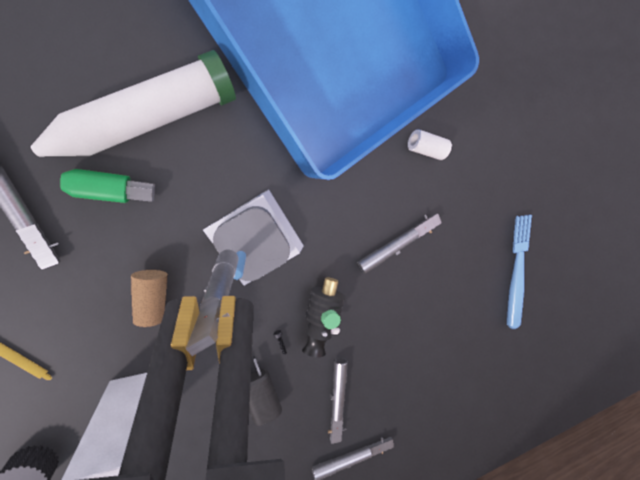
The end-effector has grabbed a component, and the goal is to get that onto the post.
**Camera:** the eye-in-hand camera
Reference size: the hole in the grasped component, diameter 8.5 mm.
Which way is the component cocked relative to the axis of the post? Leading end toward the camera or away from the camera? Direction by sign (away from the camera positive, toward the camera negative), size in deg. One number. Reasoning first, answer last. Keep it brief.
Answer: If it were straight, the component would be seen about 22° from end-on
It's seen about 22° from end-on
Its rear end leans 22 - 22 = 0°
Answer: 0
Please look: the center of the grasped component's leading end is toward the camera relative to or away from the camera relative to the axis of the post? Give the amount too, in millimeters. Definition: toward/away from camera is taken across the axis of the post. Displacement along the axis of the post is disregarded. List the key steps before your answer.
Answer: Leading end at (228, 258), post at (236, 274)
Gap along the axis ≈ 3.9 mm
Pushed straight on, it lands at (228, 256)
Its miss has a component of 15.7 px toward the camera
Scale that way ≈ 1.47 px/mm
Offset = 15.7 / 1.47 = 10.7 mm
Answer: toward, 10.7 mm
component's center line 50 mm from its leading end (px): (216, 297)
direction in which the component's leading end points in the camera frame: [-0.16, -0.30, 0.94]
